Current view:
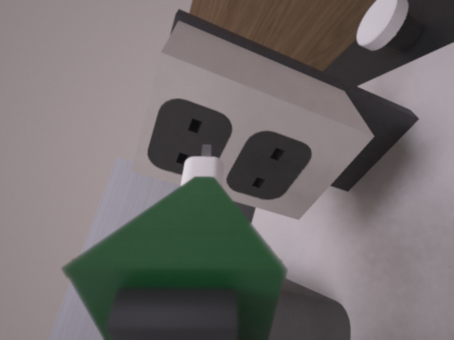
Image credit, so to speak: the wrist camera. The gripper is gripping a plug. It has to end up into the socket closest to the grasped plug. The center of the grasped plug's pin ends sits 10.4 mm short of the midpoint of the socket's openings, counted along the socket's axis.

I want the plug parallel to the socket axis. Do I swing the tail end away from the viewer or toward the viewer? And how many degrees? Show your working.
If it were straight, the plug would be seen about 41° from end-on
It's seen about 37° from end-on
Its tail end leans 41 - 37 = 4° toward the viewer, so its tip points away from the viewer
=> 4° away
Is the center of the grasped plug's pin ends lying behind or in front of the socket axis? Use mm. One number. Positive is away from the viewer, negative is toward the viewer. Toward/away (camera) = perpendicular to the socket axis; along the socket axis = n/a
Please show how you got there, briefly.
Tip at (207, 168), socket at (188, 143)
Gap along the axis ≈ 10.4 mm
Pushed straight in, it lands at (208, 155)
Its miss has a component of 8.5 px away from the viewer
Scale that way ≈ 1.55 px/mm
Offset = 8.5 / 1.55 = 5.5 mm
=> 5.5
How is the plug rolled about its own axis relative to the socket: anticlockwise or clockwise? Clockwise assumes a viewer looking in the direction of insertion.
anticlockwise
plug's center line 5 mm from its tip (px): (207, 174)
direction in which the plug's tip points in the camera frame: [0.00, -0.61, 0.79]
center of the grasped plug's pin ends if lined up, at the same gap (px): (185, 155)
